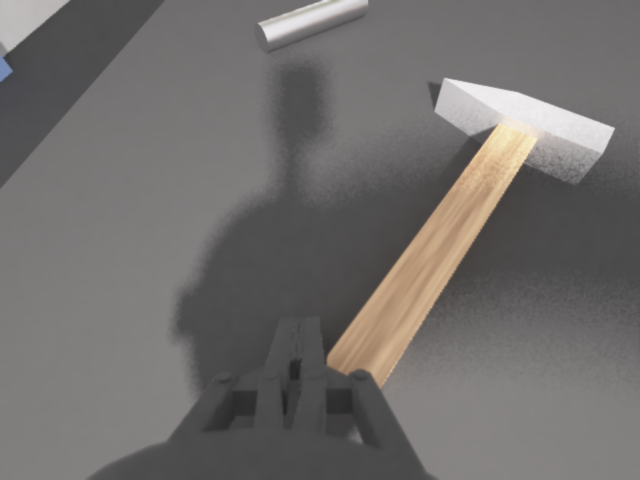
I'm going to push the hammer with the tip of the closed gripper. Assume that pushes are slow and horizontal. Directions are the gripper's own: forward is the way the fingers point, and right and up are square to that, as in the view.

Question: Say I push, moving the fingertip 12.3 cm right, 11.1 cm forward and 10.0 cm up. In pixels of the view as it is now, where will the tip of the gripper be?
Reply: (483, 111)

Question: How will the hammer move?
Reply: It slides, and turns clockwise by about 15° (seen from above).

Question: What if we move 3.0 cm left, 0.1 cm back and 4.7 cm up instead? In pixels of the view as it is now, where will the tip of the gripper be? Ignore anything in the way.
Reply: (226, 228)

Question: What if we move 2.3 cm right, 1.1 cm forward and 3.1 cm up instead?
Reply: (347, 252)
